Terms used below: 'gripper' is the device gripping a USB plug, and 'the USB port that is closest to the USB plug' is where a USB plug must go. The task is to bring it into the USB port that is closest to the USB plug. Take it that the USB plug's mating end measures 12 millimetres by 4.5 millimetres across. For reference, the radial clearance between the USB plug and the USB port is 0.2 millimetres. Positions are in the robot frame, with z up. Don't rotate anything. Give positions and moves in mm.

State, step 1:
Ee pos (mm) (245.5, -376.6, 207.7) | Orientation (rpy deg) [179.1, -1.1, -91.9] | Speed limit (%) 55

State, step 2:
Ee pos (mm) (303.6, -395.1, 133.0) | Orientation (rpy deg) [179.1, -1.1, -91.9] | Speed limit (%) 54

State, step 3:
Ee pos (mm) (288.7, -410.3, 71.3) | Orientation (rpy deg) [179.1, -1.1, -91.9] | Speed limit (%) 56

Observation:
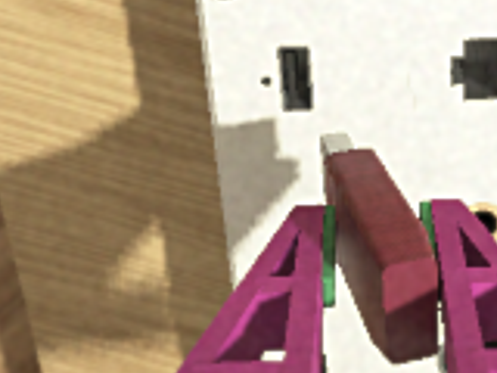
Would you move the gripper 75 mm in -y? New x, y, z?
(288.7, -485.3, 71.3)
